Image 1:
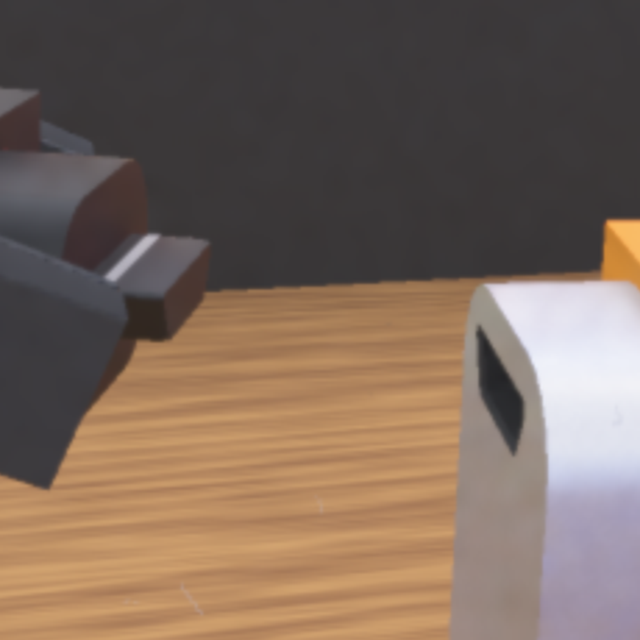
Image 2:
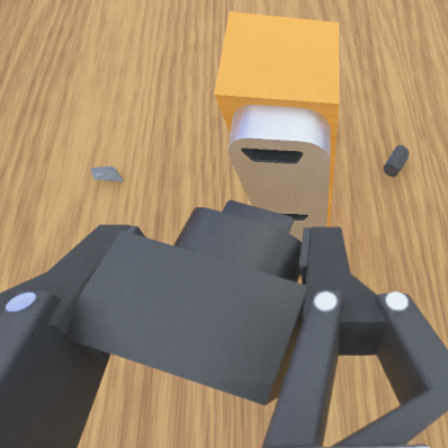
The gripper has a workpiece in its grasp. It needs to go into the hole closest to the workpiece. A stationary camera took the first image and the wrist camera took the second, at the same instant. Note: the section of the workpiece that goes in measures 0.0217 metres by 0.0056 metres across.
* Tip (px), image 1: (187, 293)
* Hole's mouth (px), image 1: (498, 392)
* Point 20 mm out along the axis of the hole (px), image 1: (302, 398)
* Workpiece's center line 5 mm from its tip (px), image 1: (136, 289)
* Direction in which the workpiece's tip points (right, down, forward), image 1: [0.99, 0.08, -0.07]
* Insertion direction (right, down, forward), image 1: [0.98, -0.02, 0.22]
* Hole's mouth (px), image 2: (273, 156)
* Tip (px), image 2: (263, 212)
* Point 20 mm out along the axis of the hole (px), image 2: (269, 201)
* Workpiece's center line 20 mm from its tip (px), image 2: (236, 270)
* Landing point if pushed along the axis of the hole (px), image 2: (270, 132)
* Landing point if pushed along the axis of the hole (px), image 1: (506, 287)
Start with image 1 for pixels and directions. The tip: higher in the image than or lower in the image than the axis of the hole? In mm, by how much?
Higher, 11 mm
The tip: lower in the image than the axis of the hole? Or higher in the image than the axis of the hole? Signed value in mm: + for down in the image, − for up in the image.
-11
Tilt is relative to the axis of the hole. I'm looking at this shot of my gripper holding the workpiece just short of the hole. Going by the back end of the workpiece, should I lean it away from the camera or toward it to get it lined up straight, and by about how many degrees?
Toward the camera, 16°
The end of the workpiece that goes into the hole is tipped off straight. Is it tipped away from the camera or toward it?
toward
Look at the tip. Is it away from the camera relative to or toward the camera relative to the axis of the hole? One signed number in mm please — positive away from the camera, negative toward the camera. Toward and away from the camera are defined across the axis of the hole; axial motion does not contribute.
-5
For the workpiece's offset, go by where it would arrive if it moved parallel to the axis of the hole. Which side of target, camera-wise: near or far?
Near.
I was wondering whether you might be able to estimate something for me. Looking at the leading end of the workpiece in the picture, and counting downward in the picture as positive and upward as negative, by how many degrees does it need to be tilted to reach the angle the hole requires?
-6°
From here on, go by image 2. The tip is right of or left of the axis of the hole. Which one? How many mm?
Left, 2 mm
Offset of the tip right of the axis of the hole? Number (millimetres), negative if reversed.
-2
